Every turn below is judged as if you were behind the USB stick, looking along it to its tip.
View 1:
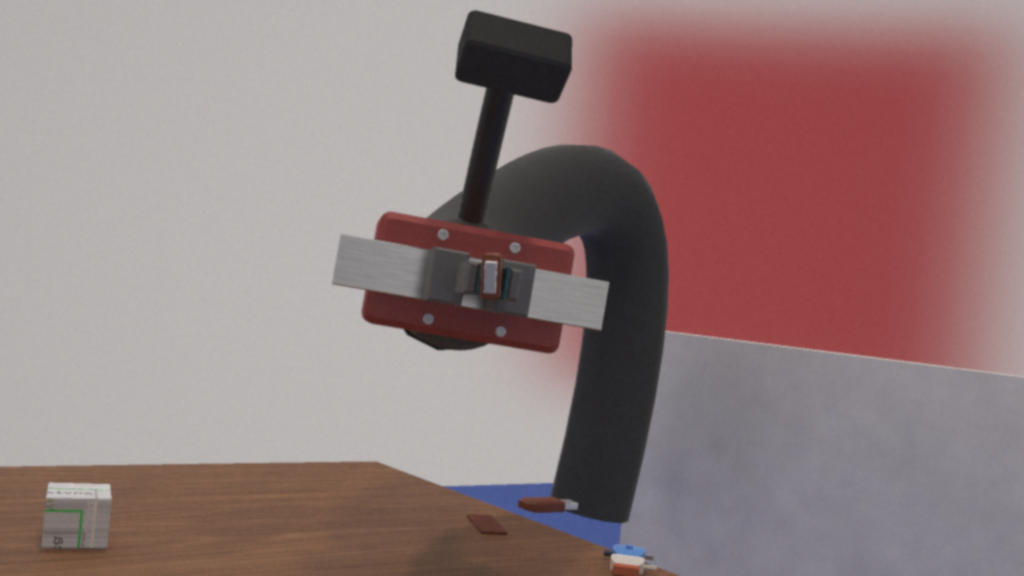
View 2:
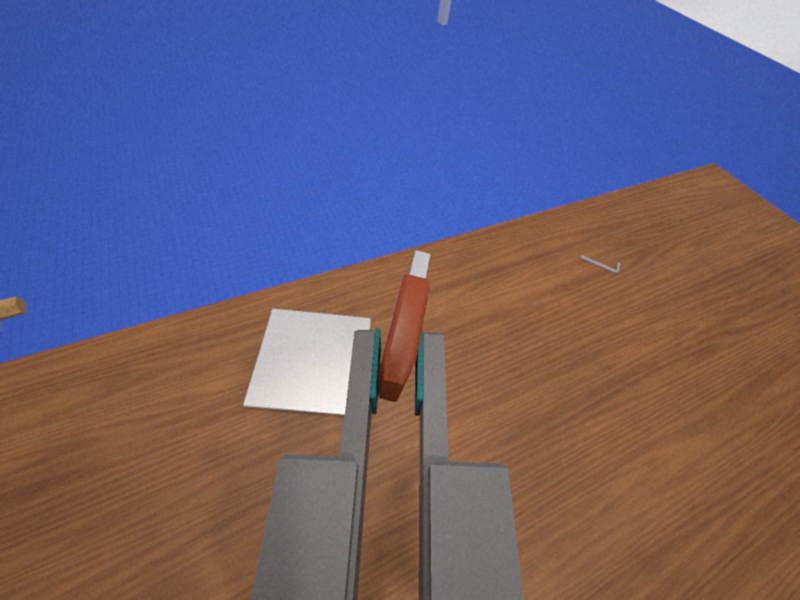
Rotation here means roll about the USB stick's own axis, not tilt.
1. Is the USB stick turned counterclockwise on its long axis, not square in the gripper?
no
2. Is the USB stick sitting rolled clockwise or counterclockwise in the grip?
clockwise
